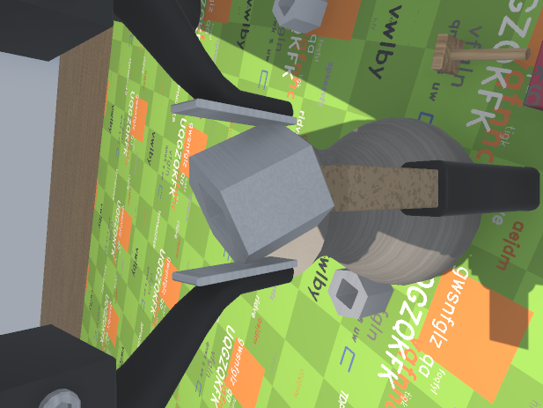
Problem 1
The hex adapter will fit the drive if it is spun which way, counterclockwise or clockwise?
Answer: counterclockwise
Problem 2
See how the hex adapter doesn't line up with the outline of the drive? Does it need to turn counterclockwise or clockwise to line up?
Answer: counterclockwise
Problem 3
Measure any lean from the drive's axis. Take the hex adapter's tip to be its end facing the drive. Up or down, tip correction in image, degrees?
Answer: Down 27°
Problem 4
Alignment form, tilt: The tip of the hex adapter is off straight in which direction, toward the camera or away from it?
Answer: The tip is off straight by 15° toward the camera.
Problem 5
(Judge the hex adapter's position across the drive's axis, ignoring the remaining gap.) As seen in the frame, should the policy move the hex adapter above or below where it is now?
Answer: Below
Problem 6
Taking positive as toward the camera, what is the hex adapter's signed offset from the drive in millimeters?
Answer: +2 mm
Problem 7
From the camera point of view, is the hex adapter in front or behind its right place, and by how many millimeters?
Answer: In front, 2 mm
